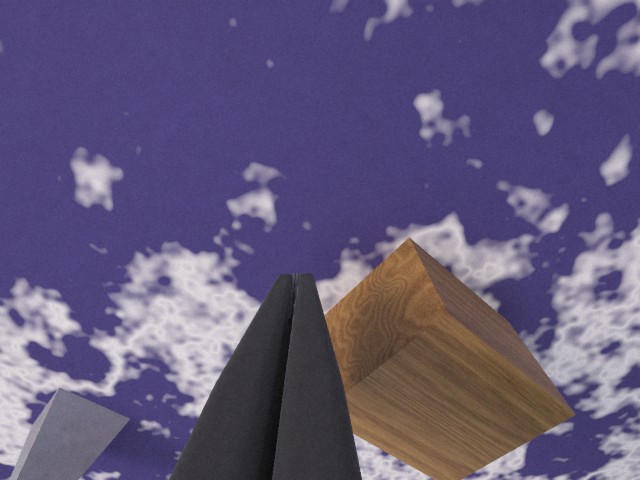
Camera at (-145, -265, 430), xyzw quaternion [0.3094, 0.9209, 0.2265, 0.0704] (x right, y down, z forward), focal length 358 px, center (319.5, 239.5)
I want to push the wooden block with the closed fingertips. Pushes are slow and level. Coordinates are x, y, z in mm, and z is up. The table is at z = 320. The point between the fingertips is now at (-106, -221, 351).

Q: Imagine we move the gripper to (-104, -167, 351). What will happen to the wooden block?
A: It slides, and turns counterclockwise by about 40° (seen from above).
